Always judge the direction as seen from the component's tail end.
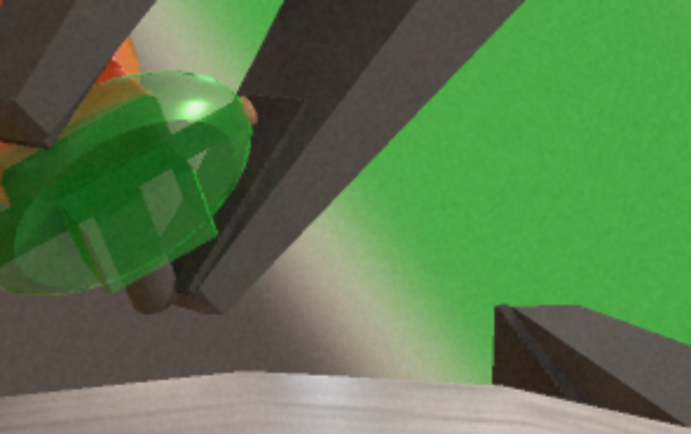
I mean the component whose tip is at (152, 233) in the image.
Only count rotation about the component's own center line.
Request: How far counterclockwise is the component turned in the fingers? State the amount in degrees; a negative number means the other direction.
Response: 18
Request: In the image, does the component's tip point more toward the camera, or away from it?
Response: Toward
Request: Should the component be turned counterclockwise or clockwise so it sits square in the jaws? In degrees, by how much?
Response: 18° clockwise
